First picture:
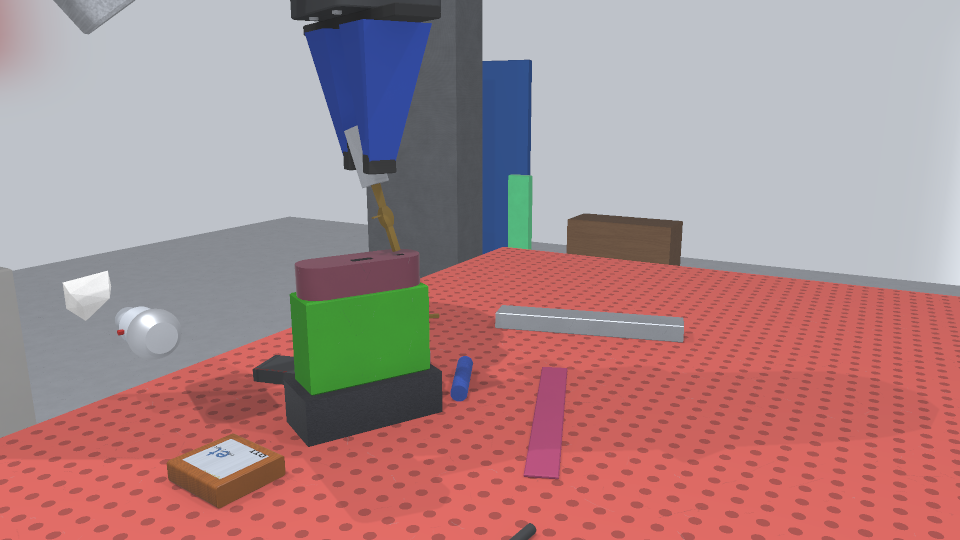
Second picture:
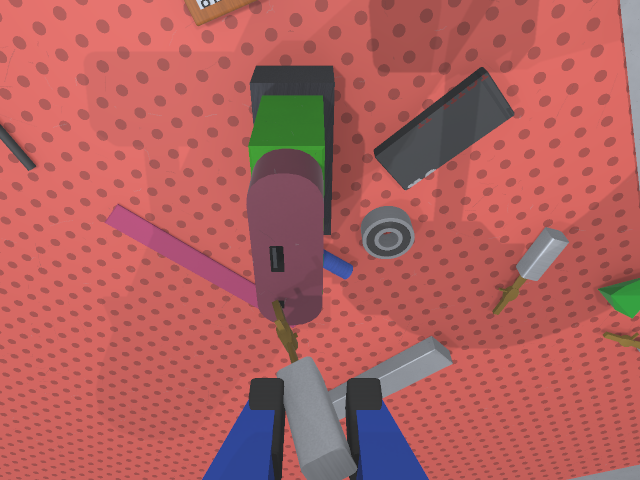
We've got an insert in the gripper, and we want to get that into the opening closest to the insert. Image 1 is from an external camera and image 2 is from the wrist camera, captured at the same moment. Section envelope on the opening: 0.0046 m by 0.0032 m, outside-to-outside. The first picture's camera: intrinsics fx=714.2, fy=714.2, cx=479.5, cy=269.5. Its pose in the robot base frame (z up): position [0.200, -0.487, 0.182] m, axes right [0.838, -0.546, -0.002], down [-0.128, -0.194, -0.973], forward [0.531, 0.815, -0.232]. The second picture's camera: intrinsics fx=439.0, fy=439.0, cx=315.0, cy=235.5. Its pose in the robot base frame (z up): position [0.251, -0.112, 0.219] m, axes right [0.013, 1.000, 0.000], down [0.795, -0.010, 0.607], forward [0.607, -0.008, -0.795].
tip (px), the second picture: (276, 304)
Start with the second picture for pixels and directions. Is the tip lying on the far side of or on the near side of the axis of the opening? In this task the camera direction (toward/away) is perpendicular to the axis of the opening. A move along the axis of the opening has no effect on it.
near side
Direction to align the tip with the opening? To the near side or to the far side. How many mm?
far side, 2.5 mm
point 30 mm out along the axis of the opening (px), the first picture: (398, 202)
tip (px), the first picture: (396, 251)
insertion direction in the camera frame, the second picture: [0.00, -0.61, 0.80]
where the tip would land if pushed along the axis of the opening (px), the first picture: (396, 255)
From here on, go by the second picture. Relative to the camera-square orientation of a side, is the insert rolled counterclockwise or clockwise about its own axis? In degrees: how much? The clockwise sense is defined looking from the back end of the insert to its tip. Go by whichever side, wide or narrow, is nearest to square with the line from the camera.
Can't tell exactly from this view: probably between 20 degrees clockwise and 14 degrees counterclockwise. A closer look or another angle would help.
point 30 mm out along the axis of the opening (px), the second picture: (274, 367)
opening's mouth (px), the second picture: (280, 304)
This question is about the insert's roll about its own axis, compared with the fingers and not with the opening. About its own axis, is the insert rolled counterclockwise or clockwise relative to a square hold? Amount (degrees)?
Unclear from this view: probably between 15 degrees counterclockwise and 49 degrees counterclockwise. I'd look again from closer, or from another side.
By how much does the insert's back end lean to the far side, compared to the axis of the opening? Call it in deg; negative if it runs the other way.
-12
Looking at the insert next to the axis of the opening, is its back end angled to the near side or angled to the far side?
near side
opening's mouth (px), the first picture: (400, 254)
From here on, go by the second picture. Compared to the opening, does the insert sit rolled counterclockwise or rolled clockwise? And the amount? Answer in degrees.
Can't tell exactly from this view: probably between 8 degrees counterclockwise and 42 degrees counterclockwise. I'd look again from closer, or from another side.
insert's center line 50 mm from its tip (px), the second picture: (308, 401)
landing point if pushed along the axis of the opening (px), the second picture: (277, 299)
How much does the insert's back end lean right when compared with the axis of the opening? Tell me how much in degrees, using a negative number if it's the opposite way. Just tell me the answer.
14
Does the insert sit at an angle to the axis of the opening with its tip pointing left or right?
left
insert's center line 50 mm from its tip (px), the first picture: (369, 165)
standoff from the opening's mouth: 2.5 mm
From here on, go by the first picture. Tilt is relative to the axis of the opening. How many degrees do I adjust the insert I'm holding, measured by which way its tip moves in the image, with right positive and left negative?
-16°
